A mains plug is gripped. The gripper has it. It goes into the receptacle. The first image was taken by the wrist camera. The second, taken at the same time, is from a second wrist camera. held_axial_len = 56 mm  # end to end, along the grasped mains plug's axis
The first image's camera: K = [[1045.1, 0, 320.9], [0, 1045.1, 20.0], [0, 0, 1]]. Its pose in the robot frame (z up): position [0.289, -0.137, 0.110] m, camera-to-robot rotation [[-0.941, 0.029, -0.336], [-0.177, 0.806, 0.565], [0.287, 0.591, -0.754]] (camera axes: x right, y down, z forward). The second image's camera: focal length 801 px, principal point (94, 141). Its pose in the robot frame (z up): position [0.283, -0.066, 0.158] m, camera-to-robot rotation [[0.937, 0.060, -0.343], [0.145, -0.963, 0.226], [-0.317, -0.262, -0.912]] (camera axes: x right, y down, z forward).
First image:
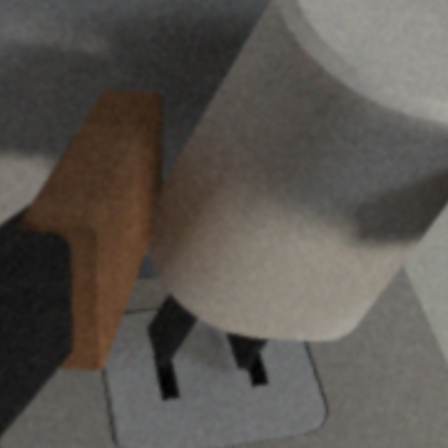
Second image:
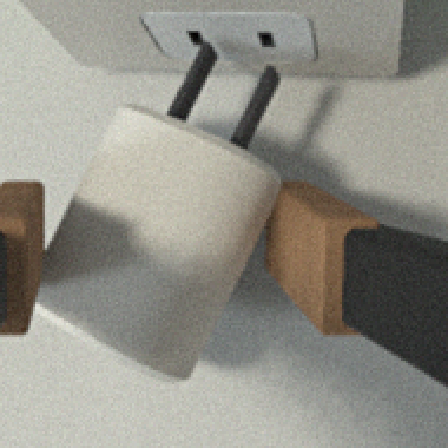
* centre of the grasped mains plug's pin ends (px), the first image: (196, 351)
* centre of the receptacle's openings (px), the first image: (211, 370)
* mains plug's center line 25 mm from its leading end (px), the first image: (280, 225)
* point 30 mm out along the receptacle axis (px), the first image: (239, 221)
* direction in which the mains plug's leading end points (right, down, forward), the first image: [-0.49, 0.78, 0.40]
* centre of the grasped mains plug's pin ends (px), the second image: (242, 58)
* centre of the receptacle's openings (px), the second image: (231, 39)
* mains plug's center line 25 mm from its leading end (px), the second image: (180, 183)
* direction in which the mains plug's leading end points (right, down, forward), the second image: [0.45, -0.89, 0.07]
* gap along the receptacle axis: 3.4 mm
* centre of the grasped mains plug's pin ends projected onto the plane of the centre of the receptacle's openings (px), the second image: (244, 41)
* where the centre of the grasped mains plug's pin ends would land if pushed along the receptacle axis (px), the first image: (193, 366)
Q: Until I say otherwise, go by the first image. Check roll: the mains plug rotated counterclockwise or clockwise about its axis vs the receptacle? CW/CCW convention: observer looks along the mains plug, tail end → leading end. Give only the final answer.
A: counterclockwise
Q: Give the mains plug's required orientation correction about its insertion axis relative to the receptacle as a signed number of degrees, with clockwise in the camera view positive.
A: 3°
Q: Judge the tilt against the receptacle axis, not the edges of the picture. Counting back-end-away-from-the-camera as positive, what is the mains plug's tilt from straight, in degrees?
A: 9 degrees
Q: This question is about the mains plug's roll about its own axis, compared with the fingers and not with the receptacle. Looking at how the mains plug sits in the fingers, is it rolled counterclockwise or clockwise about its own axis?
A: counterclockwise
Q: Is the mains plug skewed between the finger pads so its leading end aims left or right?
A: left
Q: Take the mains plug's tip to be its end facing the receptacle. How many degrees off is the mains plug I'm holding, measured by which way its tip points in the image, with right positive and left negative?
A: -18°
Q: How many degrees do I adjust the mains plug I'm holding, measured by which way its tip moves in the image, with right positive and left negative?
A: 18°
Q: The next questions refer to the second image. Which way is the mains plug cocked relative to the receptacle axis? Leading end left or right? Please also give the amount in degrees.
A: 20° right
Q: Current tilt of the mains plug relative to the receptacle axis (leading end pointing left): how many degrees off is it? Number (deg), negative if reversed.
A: -20
